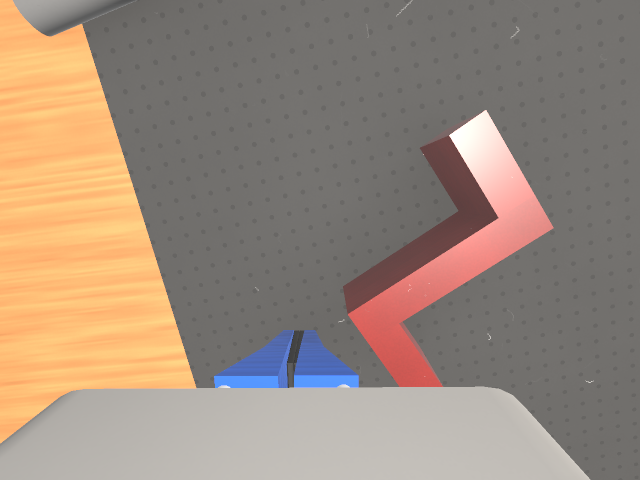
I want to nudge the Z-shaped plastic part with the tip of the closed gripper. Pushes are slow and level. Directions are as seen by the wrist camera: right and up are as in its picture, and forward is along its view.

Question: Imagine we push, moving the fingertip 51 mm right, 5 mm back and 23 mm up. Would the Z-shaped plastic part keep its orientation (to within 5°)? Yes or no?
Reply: No

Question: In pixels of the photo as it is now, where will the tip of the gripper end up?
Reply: (417, 295)

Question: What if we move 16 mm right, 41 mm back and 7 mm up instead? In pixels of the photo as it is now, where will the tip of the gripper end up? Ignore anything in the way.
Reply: (343, 370)

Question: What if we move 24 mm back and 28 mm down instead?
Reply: (295, 445)
